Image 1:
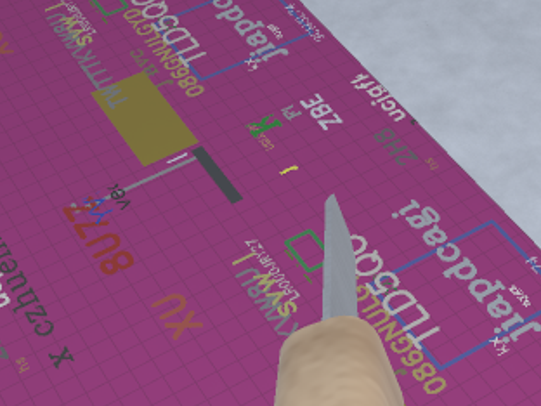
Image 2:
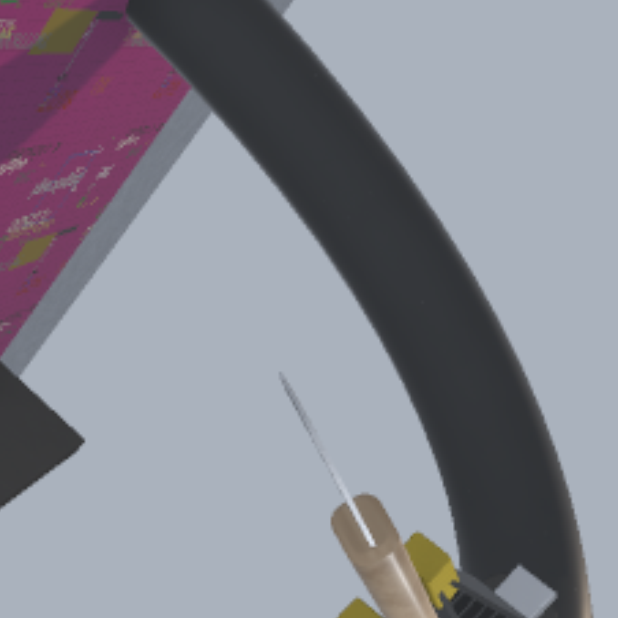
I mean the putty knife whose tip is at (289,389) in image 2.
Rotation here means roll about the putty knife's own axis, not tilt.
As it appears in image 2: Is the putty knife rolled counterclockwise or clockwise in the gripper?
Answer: Clockwise
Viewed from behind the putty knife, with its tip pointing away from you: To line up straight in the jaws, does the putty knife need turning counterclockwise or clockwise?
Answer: Clockwise
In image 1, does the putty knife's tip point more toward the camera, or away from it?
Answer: Away
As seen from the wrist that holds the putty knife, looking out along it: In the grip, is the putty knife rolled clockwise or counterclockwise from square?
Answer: Counterclockwise
